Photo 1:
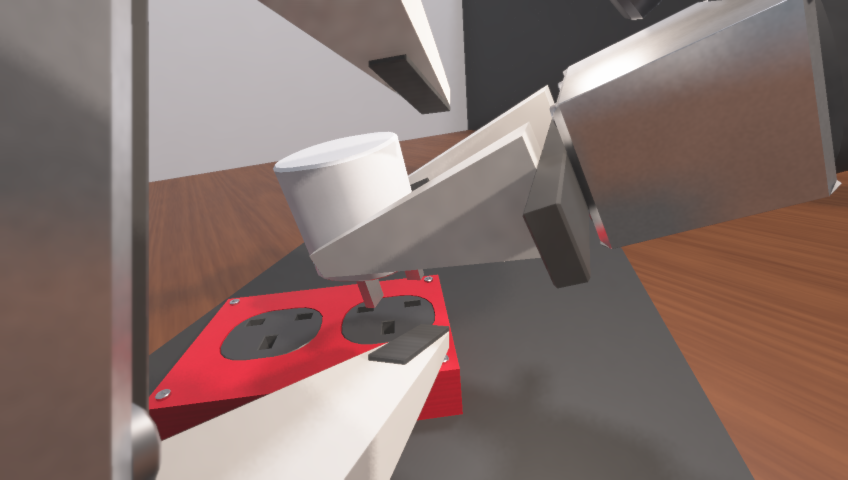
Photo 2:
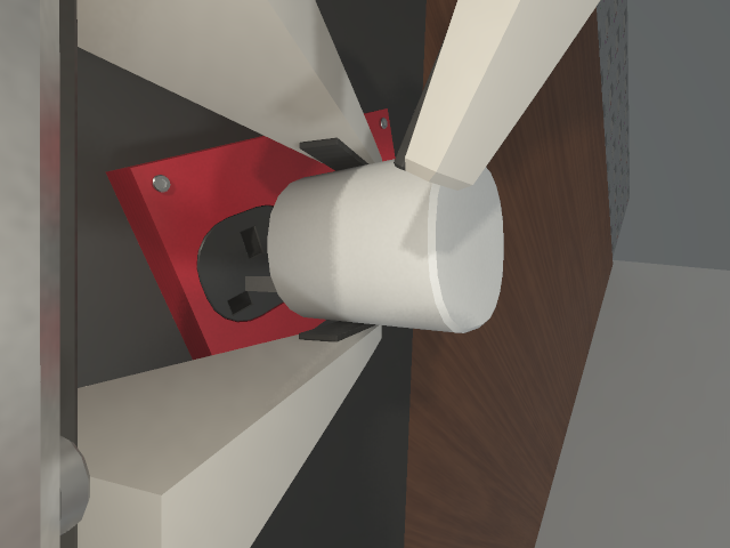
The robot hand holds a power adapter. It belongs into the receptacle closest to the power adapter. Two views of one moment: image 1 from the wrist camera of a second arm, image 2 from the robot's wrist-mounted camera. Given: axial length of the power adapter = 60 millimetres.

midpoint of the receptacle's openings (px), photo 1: (388, 317)
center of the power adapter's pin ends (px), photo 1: (383, 291)
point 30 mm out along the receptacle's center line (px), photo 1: (379, 256)
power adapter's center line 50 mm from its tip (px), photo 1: (344, 176)
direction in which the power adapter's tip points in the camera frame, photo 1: [0.21, 0.87, 0.45]
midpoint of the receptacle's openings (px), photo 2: (259, 263)
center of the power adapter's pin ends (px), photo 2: (283, 251)
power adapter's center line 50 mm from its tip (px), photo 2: (433, 244)
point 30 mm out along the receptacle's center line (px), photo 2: (317, 274)
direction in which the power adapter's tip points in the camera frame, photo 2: [-0.81, -0.01, 0.58]
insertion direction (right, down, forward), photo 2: [-0.75, -0.13, 0.65]
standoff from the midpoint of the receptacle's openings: 17 mm
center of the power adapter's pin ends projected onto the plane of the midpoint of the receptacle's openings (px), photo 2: (252, 246)
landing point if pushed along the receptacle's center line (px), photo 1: (388, 325)
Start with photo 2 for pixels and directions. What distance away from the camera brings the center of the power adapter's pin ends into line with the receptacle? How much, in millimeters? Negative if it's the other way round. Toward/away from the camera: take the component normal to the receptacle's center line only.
4
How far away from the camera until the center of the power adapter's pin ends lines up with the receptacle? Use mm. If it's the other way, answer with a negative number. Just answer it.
4
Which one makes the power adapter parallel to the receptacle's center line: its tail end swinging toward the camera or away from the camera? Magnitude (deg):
toward, 5°
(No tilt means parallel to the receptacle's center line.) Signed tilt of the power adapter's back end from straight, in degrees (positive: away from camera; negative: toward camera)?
+5°
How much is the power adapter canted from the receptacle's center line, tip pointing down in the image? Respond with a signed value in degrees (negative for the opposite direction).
8
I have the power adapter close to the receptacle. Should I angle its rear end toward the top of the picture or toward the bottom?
Bottom
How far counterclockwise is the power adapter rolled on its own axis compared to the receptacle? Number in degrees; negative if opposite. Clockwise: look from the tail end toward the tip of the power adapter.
-25
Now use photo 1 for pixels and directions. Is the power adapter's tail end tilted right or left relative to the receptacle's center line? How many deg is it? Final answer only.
left, 8°
